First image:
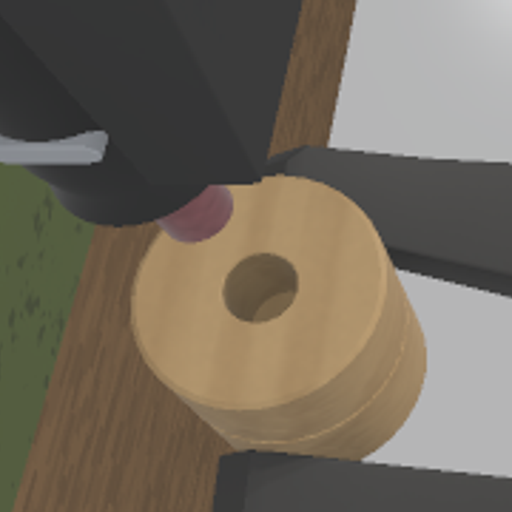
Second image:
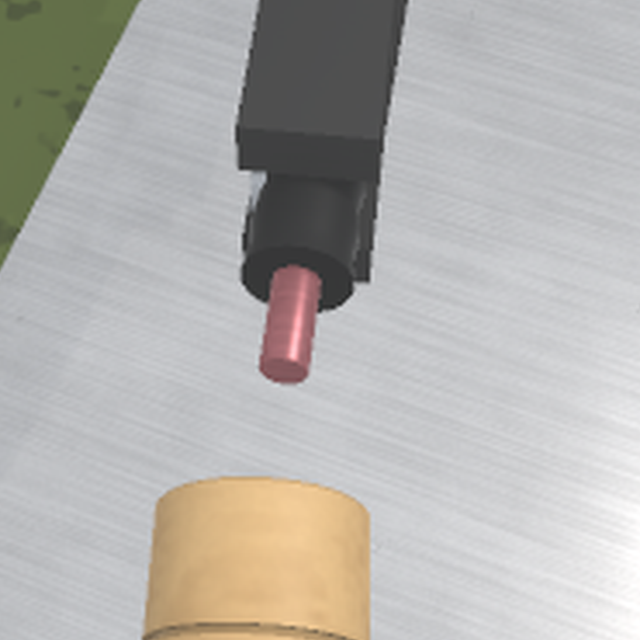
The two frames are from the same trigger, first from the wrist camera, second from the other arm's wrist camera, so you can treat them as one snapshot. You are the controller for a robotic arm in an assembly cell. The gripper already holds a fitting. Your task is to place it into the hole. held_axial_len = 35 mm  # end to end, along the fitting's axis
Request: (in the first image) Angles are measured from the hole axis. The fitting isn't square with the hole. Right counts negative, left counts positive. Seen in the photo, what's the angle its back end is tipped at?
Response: 7°
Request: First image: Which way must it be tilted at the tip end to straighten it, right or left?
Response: left
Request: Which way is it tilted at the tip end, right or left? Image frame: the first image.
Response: right
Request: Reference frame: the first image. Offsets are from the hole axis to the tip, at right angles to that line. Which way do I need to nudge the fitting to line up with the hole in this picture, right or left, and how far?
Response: Right, 1.4 mm
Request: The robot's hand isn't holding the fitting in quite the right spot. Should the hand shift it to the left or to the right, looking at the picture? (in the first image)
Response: It should shift it to the right.
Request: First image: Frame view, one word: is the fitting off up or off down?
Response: up
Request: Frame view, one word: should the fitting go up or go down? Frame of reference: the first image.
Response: down
